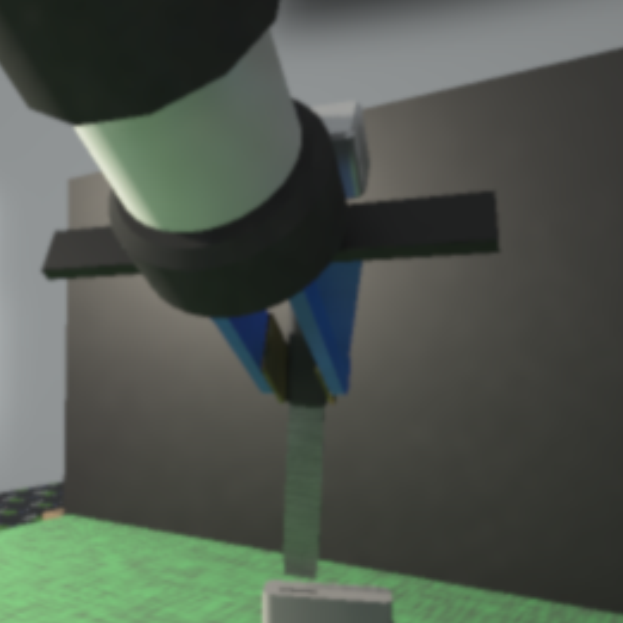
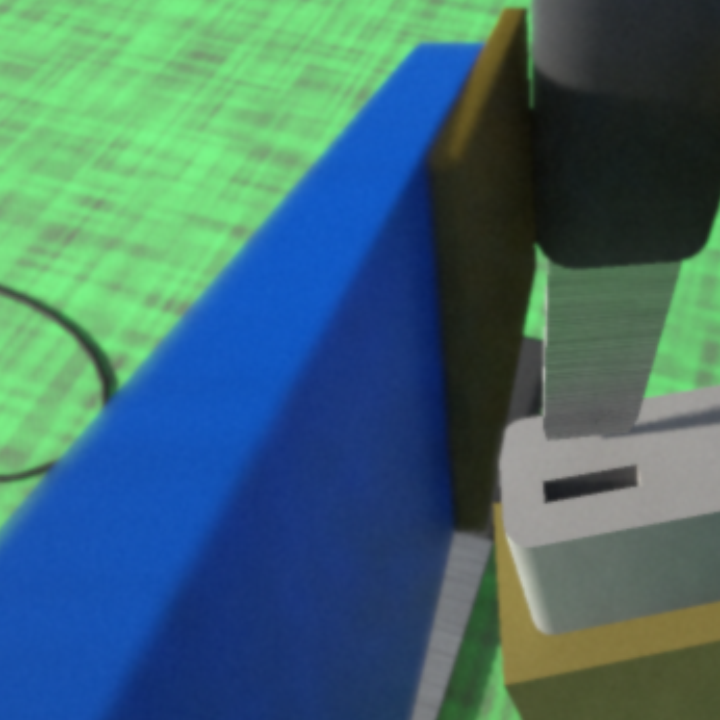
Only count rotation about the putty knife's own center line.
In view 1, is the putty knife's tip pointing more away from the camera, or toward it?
away
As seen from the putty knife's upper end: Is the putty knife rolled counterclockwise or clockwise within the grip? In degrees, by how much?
counterclockwise, 7°
